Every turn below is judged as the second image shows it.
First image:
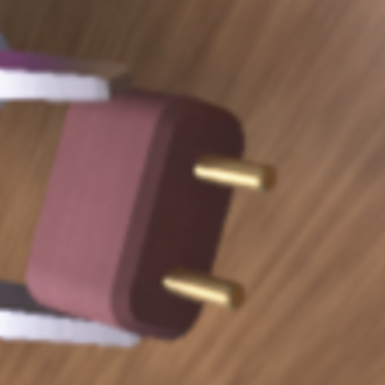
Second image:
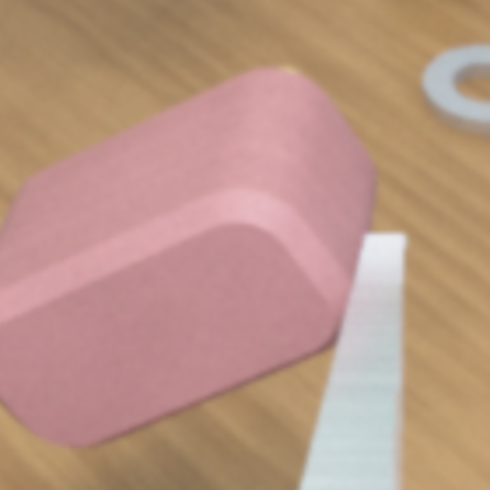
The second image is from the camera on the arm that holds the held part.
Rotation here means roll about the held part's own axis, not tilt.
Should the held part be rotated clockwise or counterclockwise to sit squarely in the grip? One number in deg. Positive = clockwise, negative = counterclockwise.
29
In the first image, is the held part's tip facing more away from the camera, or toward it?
toward
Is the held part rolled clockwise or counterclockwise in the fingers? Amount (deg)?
29 degrees counterclockwise
